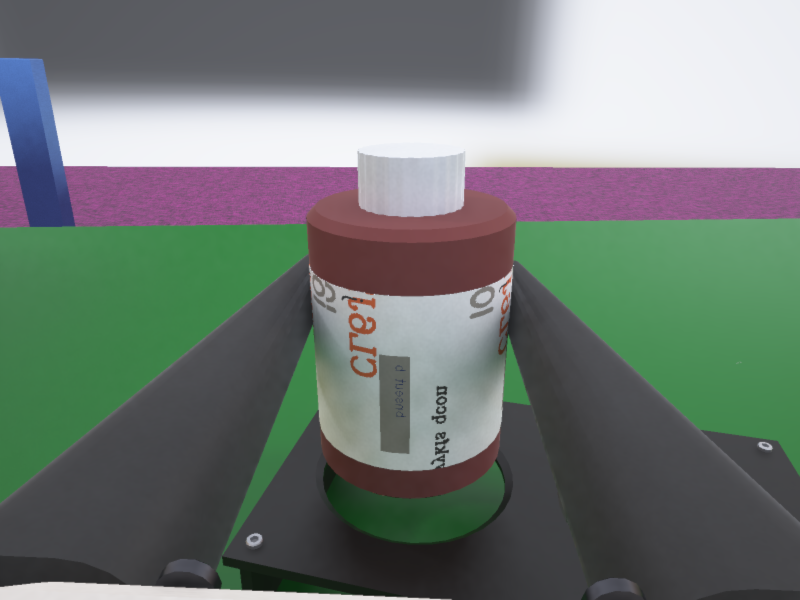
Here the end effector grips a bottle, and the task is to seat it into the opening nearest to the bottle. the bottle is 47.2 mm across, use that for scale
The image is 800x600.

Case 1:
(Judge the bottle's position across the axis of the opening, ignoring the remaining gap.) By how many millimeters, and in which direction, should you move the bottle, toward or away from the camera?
4 mm away from the camera

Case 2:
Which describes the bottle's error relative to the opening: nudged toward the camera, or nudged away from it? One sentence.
It's nudged toward the camera.

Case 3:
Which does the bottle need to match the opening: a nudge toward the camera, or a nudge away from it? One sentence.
It needs a nudge away from the camera.

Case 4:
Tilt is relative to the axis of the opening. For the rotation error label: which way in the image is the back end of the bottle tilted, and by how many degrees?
Left, 2°

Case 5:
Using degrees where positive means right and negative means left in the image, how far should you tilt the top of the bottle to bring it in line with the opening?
2°

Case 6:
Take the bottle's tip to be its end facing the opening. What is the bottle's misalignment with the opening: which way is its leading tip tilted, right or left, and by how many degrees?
Right, 2 degrees

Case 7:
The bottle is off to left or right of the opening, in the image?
Left

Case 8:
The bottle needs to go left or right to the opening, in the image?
Right
